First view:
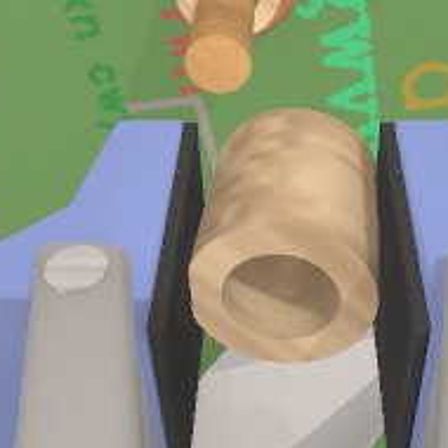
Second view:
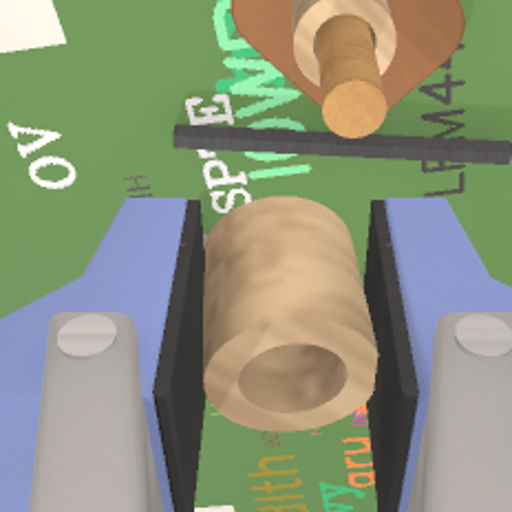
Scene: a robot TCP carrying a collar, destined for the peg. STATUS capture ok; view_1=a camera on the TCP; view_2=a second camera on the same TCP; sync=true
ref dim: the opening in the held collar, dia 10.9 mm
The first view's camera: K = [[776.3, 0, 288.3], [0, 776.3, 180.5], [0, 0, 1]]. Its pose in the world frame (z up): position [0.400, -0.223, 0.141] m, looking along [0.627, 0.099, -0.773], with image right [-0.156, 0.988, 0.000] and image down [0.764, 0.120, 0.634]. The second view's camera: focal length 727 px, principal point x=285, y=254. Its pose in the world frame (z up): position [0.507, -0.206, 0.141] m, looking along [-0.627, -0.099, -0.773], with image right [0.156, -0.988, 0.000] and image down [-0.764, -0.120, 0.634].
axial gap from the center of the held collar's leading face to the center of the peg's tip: 29 mm
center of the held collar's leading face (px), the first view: x=296, y=175
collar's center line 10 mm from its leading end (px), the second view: x=285, y=315
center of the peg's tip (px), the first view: x=217, y=65

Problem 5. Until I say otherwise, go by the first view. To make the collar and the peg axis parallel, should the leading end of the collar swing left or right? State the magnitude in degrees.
5 degrees left

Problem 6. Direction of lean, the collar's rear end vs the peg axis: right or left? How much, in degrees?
5 degrees left
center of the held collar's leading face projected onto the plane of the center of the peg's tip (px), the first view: x=295, y=43
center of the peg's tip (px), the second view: x=354, y=110
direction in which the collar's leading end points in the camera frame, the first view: [0.09, -0.60, 0.80]

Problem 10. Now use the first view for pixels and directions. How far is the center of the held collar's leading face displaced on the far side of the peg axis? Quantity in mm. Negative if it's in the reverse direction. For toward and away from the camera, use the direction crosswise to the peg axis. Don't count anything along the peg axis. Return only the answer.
-4
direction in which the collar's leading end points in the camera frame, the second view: [-0.09, -0.66, 0.74]
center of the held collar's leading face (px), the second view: x=278, y=254
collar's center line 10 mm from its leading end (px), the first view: x=289, y=234
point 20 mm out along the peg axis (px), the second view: x=366, y=186

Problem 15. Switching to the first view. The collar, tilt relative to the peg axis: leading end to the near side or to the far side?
far side
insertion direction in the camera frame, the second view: [0.00, -0.63, 0.77]
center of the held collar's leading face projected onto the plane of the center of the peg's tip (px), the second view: x=279, y=130
